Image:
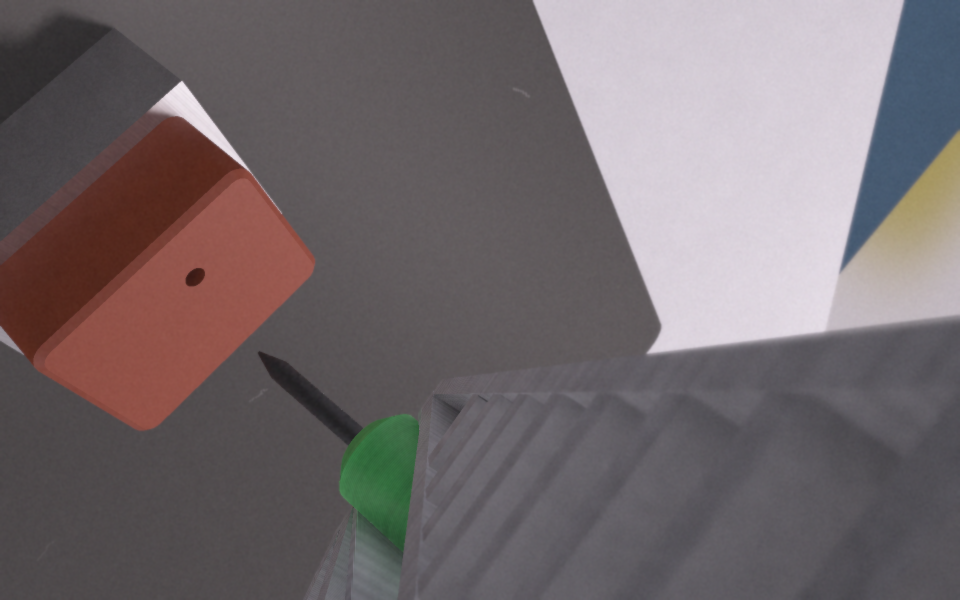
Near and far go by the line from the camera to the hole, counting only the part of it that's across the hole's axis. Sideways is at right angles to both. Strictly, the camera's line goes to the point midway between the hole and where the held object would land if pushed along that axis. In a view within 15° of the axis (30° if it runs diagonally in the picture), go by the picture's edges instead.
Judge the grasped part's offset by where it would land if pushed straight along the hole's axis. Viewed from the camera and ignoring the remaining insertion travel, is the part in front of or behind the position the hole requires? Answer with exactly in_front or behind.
in_front
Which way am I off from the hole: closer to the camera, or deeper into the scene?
Closer to the camera.
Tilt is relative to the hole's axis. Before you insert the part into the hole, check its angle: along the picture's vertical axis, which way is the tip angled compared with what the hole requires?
Down
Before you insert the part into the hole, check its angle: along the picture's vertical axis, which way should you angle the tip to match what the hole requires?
Up
